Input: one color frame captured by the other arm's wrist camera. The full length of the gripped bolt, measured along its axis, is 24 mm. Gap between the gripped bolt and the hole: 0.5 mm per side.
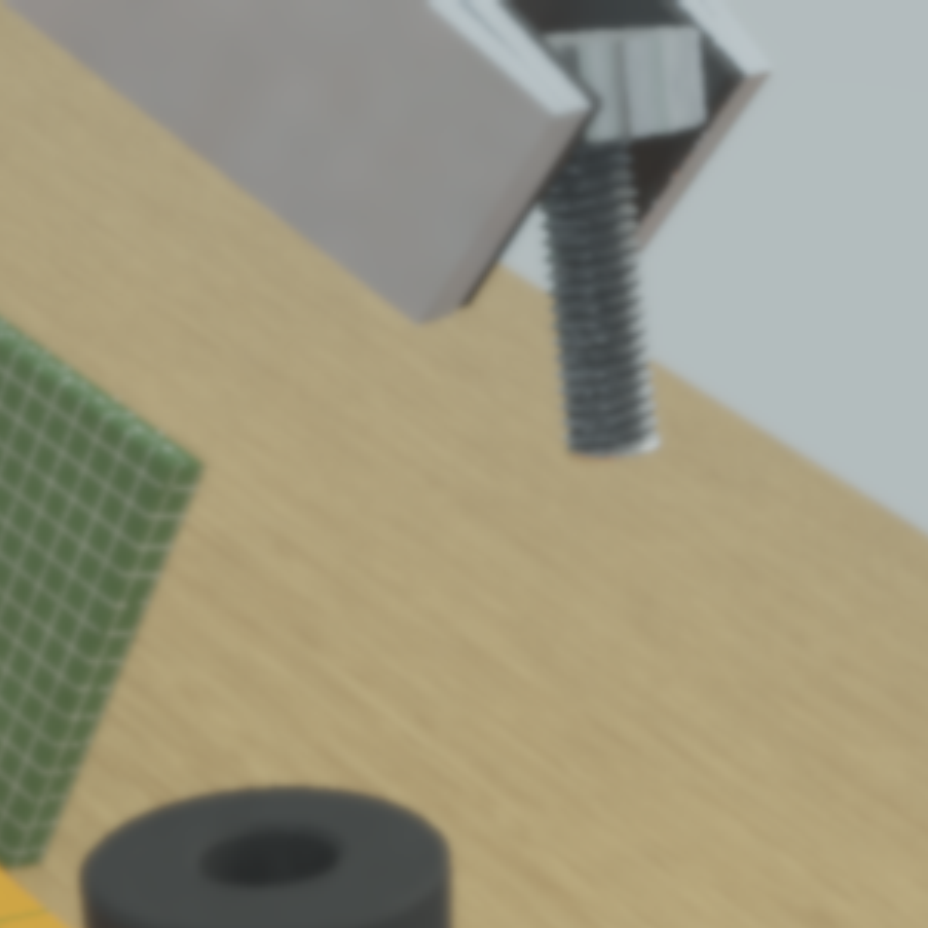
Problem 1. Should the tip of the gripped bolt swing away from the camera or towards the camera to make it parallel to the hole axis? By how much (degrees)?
away, 2 degrees
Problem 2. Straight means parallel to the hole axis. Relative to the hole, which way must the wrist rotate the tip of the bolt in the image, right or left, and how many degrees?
Left, 6 degrees
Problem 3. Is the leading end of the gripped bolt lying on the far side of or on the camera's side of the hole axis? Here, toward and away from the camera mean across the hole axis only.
far side
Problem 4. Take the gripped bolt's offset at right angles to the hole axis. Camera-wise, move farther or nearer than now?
Nearer
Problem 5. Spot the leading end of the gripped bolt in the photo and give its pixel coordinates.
(612, 449)
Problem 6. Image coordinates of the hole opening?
(268, 853)
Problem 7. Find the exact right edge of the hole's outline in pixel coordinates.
(339, 851)
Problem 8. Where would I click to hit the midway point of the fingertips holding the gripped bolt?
(603, 192)
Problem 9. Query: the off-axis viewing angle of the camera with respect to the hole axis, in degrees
65 degrees
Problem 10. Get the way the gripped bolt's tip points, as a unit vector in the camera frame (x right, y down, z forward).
[0.07, 0.92, 0.38]
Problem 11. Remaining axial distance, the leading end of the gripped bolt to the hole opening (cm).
1.4 cm
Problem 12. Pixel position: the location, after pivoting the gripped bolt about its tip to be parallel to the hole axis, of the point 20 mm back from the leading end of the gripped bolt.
(615, 104)
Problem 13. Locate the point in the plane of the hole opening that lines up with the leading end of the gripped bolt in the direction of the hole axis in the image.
(610, 670)
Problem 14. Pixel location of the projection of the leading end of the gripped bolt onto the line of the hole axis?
(251, 584)
